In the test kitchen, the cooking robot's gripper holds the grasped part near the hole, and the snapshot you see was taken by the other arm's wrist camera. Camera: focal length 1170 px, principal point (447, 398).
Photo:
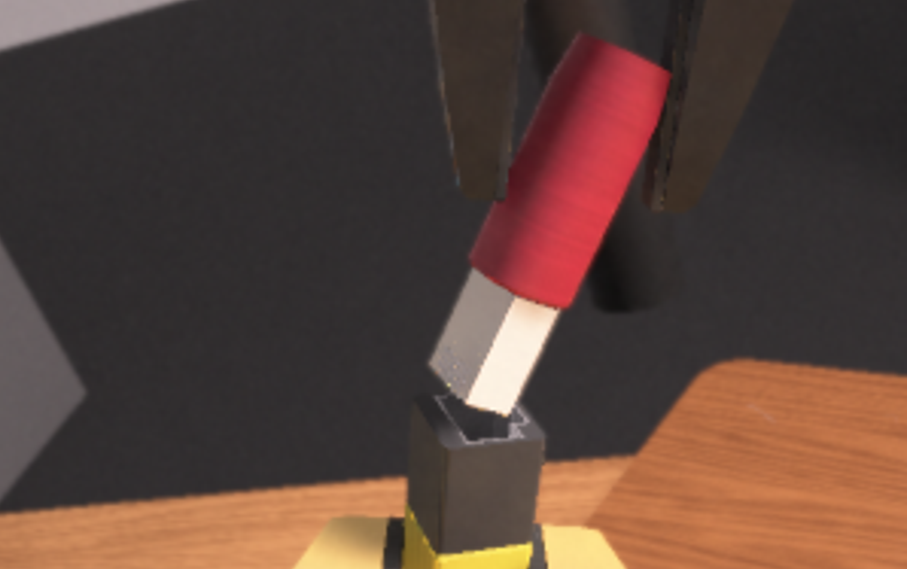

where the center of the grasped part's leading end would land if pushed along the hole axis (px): (464, 416)

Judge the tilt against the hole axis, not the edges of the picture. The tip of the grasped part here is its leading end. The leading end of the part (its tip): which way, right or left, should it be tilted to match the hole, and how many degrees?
Right, 19.0°

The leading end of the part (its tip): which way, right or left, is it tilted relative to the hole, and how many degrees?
Left, 19.0°

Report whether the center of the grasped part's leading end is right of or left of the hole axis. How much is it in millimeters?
2 mm left

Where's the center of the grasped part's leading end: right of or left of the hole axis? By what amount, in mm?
2 mm left

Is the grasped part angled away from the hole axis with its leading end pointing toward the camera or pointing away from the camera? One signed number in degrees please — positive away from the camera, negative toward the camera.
-11.7

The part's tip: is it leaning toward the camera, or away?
toward
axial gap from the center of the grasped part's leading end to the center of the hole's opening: 4 mm
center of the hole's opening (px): (477, 416)
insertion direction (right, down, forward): [-0.07, 0.88, 0.47]
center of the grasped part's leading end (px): (467, 390)
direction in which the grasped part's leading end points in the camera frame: [-0.41, 0.87, 0.27]
